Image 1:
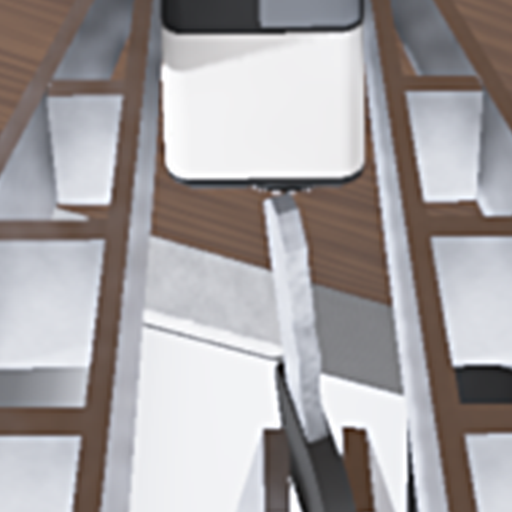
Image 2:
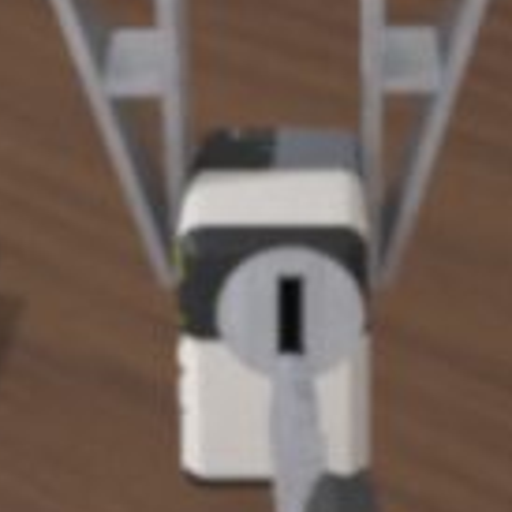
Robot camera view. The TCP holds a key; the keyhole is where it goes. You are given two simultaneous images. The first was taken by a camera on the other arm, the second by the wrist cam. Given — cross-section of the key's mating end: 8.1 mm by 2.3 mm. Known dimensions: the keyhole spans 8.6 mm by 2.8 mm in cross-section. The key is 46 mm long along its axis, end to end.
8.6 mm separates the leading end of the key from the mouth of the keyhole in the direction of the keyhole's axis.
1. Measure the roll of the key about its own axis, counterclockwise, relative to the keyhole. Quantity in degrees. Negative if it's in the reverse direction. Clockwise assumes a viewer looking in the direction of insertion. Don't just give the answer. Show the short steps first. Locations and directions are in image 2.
Across its tip, its midline runs from (277, 367) to (301, 372)
Matched to the keyhole, that would run from (276, 370) to (301, 369)
So it's rolled about 16° clockwise
So: -16
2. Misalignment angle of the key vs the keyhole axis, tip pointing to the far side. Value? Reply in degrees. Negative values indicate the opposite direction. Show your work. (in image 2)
If it were straight, the key would be seen about 27° from end-on
It's seen about 30° from end-on
Its back end leans 30 - 27 = 3° to the far side, so its tip points to the near side
So: -3
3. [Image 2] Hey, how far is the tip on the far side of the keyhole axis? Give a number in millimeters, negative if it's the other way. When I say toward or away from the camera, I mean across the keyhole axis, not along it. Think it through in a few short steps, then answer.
Image 2: tip at (289, 369), keyhole at (290, 315)
Image 1: tip at (283, 203), keyhole at (282, 139)
Let g be the gap along the axis, d the offset away from image 2's camera, and s the offset to the right in image 2
s ≈ 0.0 mm
In image 2 it looks 4.9 mm out along the axis: 0.43 g + 0.9 d = 4.9
In image 1 it looks 5.9 mm out along the axis: 0.78 g - 0.62 d - 0.04 s = 5.9
Solving: g = 8.6 mm, d = 1.3 mm
So: 1.3
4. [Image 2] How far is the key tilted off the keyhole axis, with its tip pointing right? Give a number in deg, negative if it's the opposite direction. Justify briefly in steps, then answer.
Tip at (289, 369)
20 mm back along its center line: (306, 495)
If it were straight, that would be at (285, 486)
The difference has a component of 21.4 px right
At about 12.48 px/mm, that's 21.4 / 12.48 = 1.7 mm
Its back end leans asin(1.7 / 20) = 5° that way, so its tip points left
So: -5
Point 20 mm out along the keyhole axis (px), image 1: (286, 308)
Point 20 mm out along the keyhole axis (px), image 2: (287, 418)
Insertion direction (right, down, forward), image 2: [0.03, -0.31, 0.95]
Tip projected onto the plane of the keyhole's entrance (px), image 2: (290, 328)
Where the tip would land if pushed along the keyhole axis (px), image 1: (282, 130)
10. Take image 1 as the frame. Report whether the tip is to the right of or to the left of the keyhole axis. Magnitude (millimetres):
0.1 mm left
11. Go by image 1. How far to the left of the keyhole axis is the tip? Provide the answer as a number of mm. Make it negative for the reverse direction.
0.1
